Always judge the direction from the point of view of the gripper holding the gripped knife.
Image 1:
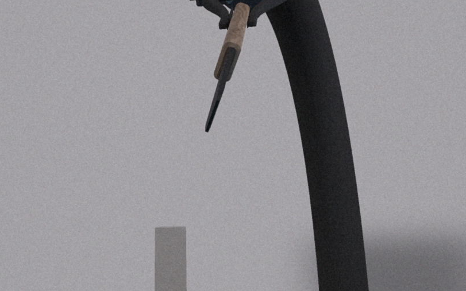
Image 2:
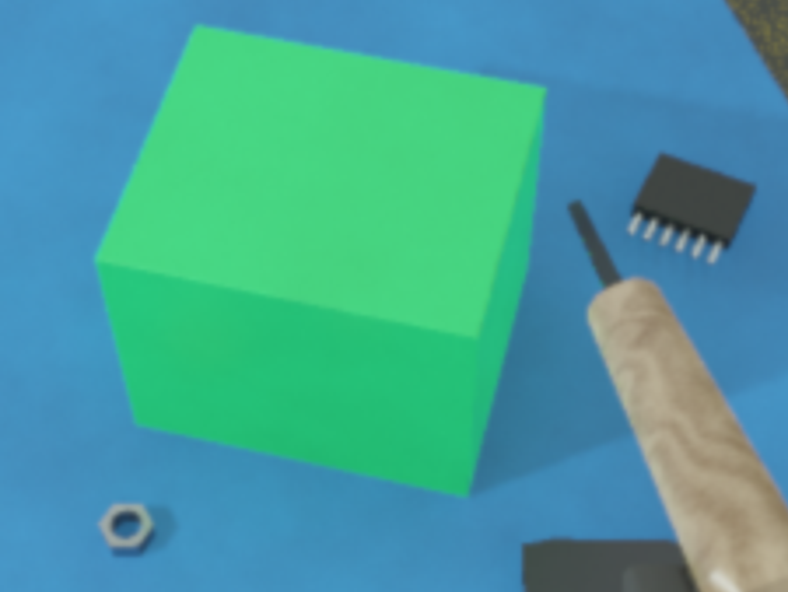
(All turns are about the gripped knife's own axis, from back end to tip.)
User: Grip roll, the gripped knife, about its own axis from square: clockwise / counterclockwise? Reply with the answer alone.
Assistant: Counterclockwise
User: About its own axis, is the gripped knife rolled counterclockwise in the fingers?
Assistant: Yes
